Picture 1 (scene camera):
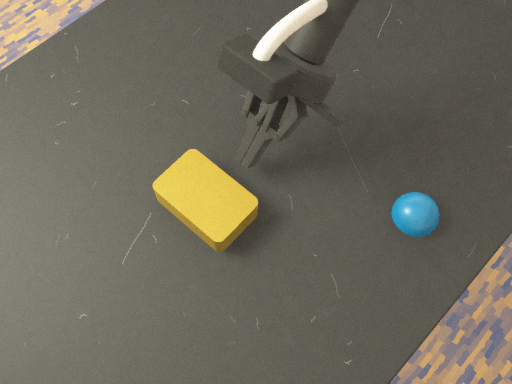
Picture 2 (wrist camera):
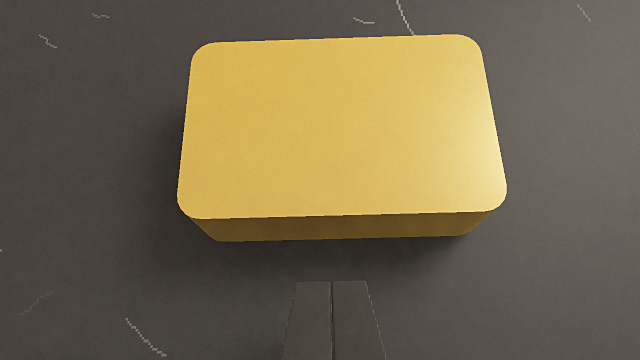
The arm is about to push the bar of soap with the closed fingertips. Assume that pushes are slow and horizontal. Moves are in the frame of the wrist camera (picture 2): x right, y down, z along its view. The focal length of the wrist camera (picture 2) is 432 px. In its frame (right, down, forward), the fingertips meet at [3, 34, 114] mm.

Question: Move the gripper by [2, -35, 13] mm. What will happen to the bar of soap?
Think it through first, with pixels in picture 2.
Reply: The push goes from [331, 309] to [338, 177].
In picture 2, it goes mostly up.
The center of mass is at [337, 139]. Projected to the push's height, it's at [337, 127].
The push's line passes through the center of mass.
Pushing up, through the center of mass, slides it with almost no turn.
Answer: It slides along with almost no turn.

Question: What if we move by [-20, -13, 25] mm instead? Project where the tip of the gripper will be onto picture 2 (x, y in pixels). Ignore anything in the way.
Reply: [265, 246]

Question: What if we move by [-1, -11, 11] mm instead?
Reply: [325, 258]
